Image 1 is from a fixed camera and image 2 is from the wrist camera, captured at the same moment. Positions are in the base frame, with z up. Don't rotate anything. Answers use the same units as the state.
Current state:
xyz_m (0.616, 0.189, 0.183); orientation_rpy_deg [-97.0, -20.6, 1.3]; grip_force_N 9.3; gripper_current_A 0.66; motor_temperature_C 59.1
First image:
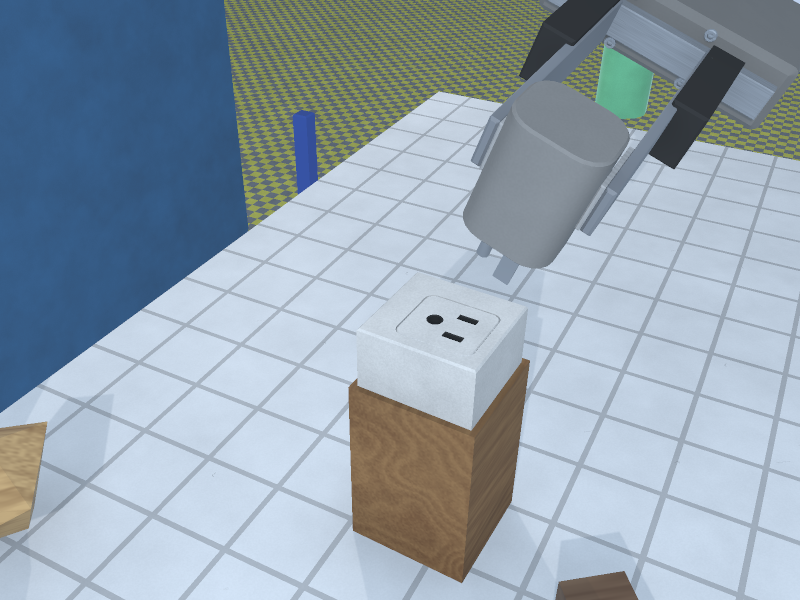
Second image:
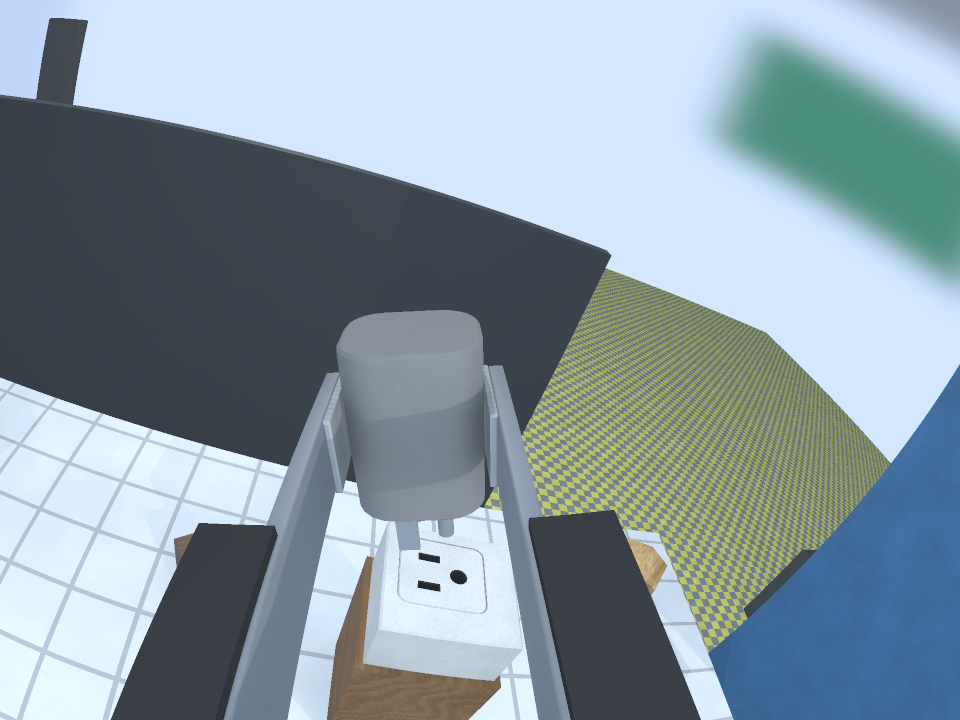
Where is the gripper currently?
(0.616, 0.189, 0.183)
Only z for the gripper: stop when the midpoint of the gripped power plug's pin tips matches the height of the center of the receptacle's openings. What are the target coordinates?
(0.616, 0.189, 0.155)
